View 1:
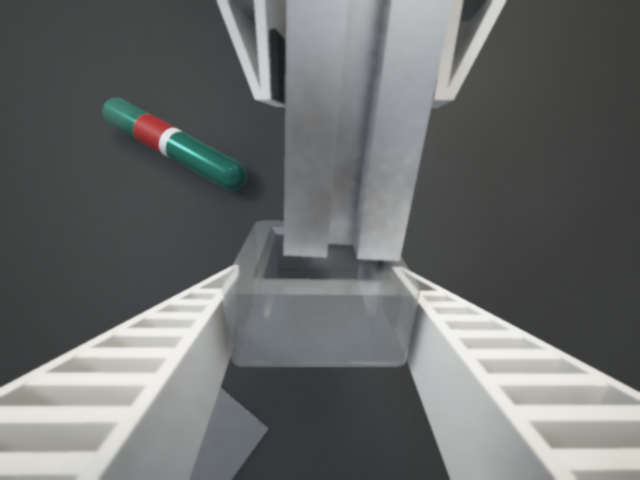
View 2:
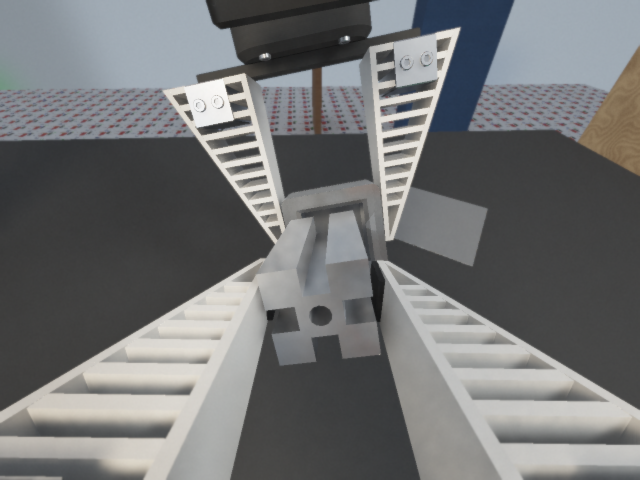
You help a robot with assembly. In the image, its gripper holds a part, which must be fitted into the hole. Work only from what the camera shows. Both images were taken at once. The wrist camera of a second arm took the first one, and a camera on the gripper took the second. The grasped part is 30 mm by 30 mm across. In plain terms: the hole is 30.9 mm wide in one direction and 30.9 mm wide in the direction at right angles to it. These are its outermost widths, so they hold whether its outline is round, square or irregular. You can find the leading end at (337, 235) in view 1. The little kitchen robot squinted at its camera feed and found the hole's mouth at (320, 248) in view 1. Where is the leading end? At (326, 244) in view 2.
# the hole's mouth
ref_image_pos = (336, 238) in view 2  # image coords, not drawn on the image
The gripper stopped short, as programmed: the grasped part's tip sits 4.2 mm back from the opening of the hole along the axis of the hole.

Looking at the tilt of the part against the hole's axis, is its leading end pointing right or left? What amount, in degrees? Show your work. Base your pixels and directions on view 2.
Leading end at (326, 244)
50 mm back along its center line: (322, 294)
If it were straight, that would be at (328, 293)
The difference has a component of 5.9 px left
At about 3.13 px/mm, that's 5.9 / 3.13 = 1.9 mm
Its tail end leans asin(1.9 / 50) = 2° that way, so its leading end points right
Answer: right, 2°

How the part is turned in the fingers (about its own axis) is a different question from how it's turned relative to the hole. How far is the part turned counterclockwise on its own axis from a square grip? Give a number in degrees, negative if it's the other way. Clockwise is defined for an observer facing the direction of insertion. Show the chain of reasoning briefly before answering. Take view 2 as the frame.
Across its leading end, its midline runs from (296, 249) to (357, 240)
Square in the fingers, that would run from (296, 243) to (357, 246)
So it's rolled about 11° counterclockwise
Answer: 11

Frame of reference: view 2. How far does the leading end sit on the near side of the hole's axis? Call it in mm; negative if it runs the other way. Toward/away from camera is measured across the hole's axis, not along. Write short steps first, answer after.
View 2: leading end at (326, 244), hole at (336, 238)
View 1: leading end at (337, 235), hole at (320, 248)
Let g be the gap along the axis, d the offset away from view 2's camera, and s the offset to the right in view 2
s ≈ -5.2 mm
In view 2 it looks 2.3 mm out along the axis: 0.29 g + 0.96 d + 0.06 s = 2.3
In view 1 it looks 4.3 mm out along the axis: 0.9 g + 0.44 d + 0.02 s = 4.3
Solving: g = 4.2 mm, d = 1.5 mm
Answer: -1.5
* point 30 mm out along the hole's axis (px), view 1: (323, 146)
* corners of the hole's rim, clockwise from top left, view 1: (276, 229), (362, 230), (380, 275), (261, 274)
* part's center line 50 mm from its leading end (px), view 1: (357, 38)
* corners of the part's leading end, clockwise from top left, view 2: (290, 220), (352, 210), (361, 268), (302, 276)
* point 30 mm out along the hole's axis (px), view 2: (340, 260)
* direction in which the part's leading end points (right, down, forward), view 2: [0.05, -0.30, 0.95]
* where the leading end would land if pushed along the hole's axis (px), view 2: (326, 242)
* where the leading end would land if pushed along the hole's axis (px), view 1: (337, 247)
